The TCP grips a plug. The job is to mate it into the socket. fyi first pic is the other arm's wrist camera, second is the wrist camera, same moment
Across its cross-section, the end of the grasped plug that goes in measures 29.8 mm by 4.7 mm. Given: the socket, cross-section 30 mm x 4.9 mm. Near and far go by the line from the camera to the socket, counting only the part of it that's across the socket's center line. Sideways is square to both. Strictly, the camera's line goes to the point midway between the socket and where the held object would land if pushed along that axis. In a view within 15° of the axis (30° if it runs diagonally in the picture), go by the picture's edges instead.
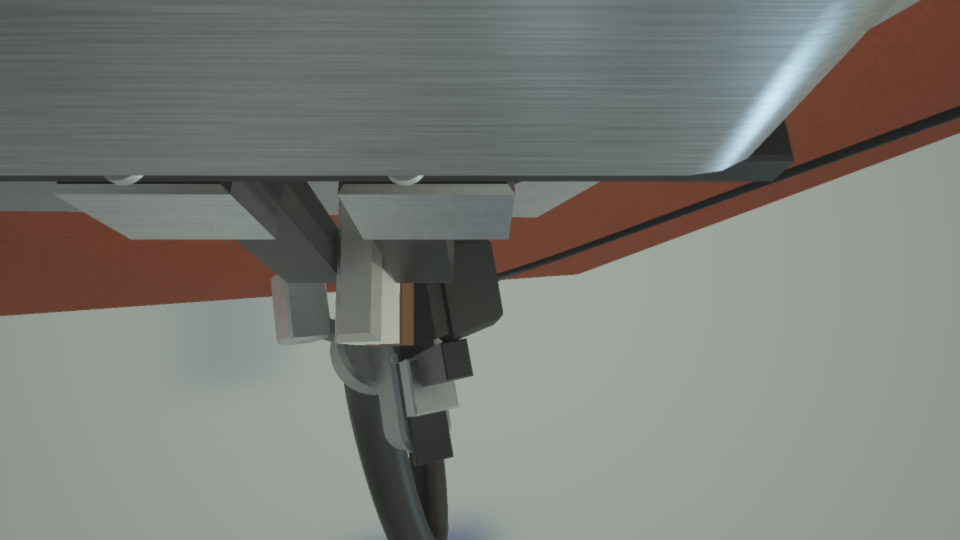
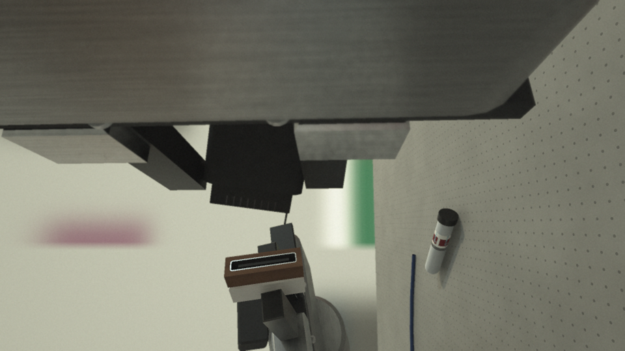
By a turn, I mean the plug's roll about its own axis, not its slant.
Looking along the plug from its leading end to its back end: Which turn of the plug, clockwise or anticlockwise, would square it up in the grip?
anticlockwise
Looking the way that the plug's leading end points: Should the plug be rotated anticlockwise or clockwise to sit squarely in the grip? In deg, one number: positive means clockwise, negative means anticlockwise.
10
